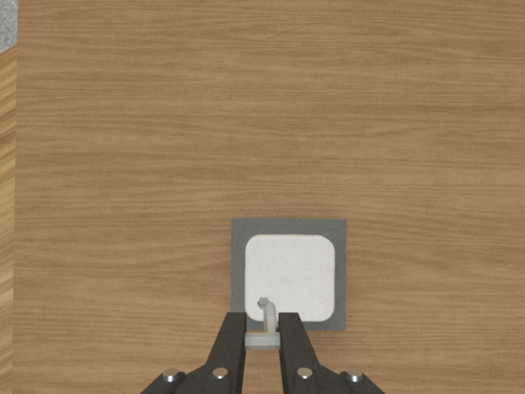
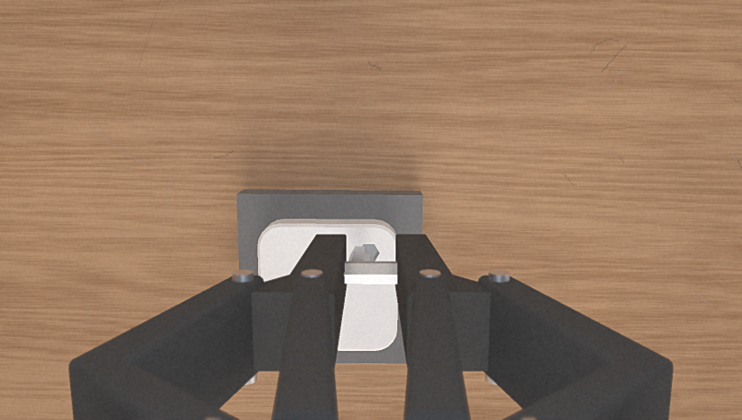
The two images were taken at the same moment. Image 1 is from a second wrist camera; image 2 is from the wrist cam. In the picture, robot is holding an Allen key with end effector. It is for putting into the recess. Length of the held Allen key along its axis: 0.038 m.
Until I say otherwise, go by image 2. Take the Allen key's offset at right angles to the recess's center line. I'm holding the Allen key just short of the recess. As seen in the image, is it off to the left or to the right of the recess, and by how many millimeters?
To the left, 3 mm
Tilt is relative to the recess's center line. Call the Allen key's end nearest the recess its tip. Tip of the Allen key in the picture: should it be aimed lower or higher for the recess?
higher
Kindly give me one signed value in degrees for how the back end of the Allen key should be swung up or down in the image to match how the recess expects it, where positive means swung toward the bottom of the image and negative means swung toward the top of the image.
+5°
